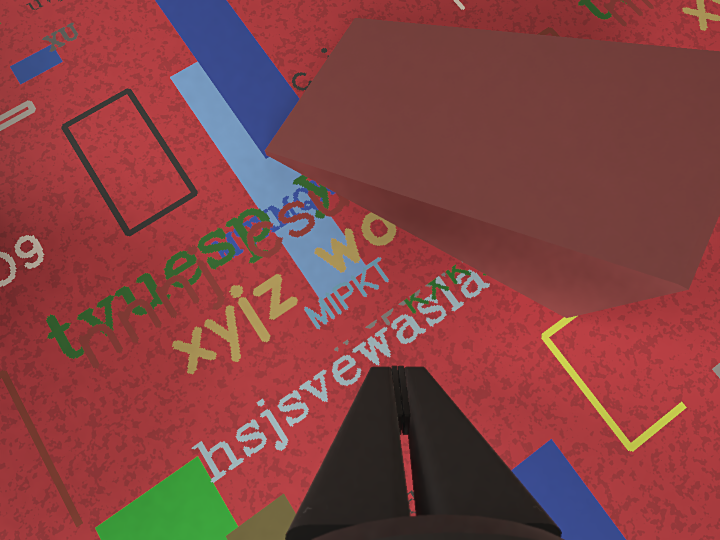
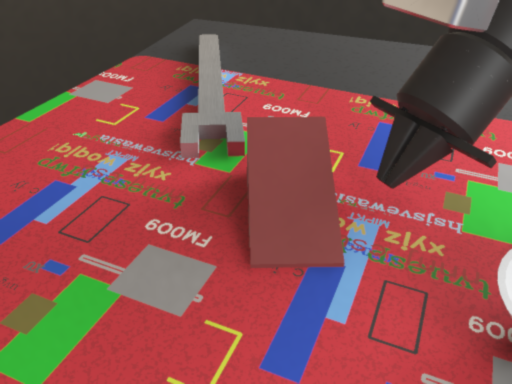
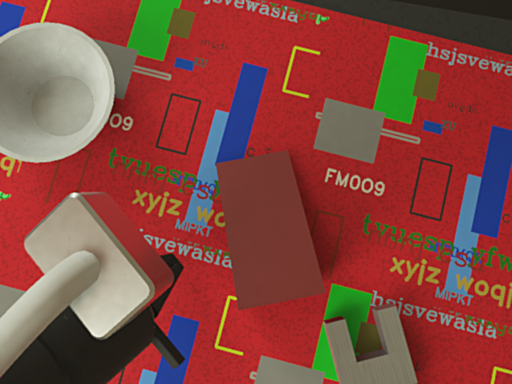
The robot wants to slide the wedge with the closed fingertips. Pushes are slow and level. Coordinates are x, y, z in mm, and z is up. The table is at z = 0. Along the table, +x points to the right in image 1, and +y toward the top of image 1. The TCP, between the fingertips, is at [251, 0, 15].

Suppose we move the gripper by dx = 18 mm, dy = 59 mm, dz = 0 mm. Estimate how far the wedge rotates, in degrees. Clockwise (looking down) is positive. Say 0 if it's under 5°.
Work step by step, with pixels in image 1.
The push goes from [397, 374] to [456, 159].
In image 1, it goes mostly up.
The center of mass is at [514, 157]. Projected to the push's height, it's at [511, 161].
The push's line passes left of the center of mass.
Pushing up, left of the center of mass, turns it clockwise.
Answer: 16

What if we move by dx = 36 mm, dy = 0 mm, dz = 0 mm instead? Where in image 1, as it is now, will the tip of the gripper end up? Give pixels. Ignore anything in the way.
[539, 374]

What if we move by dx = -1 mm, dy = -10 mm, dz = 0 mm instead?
[392, 416]
